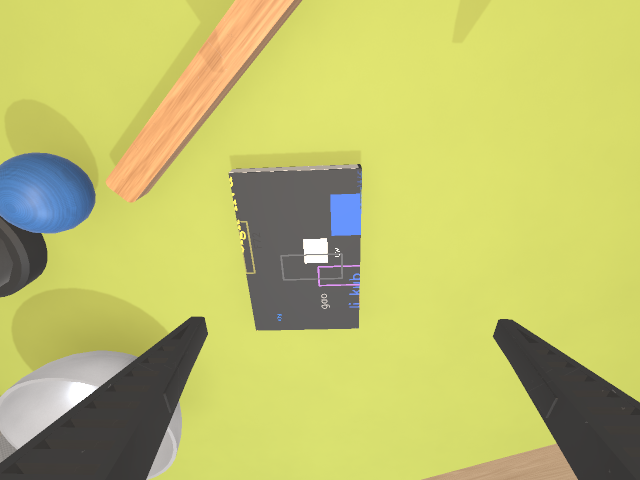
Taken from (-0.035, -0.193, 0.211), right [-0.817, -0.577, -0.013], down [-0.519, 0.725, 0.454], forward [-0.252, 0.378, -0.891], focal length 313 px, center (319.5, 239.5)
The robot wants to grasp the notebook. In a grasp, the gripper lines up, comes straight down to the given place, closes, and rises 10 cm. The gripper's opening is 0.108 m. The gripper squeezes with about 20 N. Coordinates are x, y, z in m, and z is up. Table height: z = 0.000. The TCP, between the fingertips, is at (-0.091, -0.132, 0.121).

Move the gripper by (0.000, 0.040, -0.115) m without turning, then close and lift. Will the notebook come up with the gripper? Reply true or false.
true
